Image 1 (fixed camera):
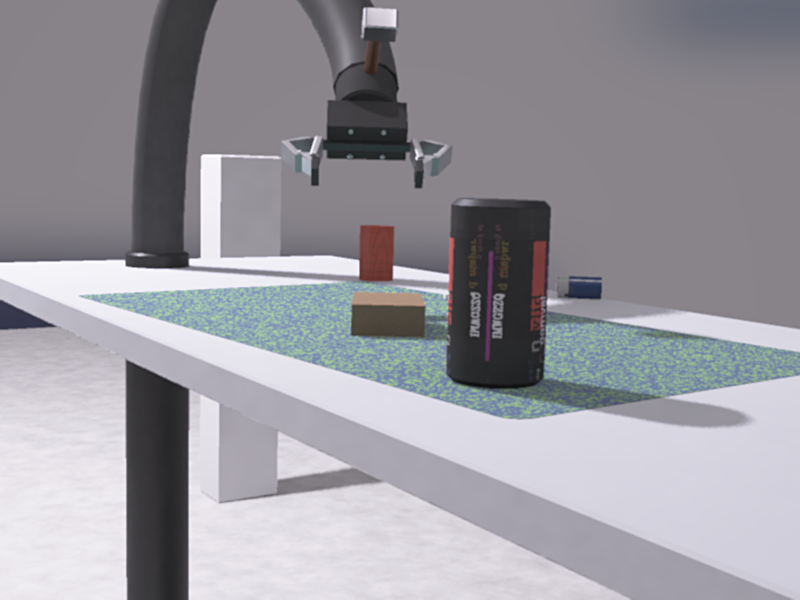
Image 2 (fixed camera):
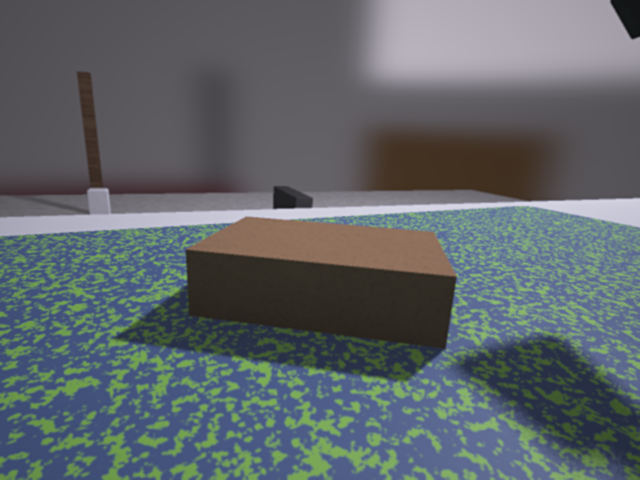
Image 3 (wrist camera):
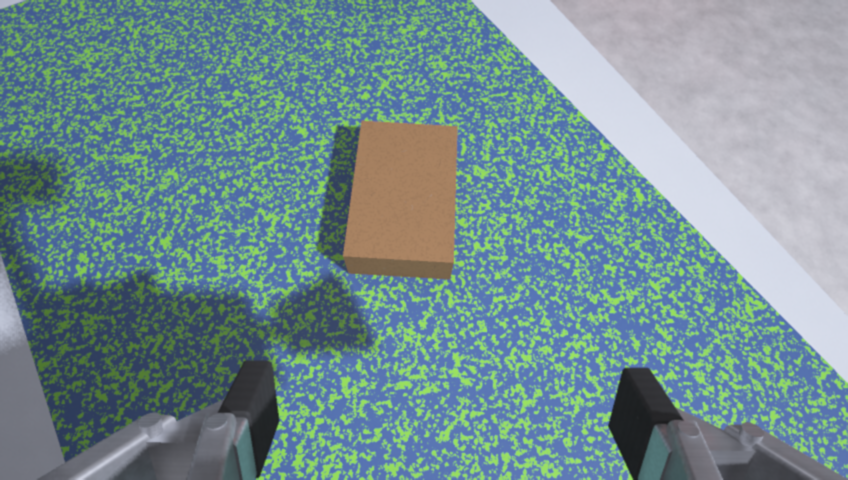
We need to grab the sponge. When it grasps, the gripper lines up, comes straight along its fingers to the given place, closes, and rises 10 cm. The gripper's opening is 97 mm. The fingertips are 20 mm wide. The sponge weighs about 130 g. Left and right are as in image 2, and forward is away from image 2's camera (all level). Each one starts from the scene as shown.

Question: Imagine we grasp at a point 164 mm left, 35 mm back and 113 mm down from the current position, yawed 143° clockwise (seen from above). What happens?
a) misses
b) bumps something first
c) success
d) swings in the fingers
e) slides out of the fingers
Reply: e

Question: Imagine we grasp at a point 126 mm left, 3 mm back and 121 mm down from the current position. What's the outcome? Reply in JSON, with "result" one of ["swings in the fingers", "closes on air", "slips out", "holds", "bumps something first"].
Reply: {"result": "holds"}

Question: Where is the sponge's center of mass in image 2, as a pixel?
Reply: [325, 268]
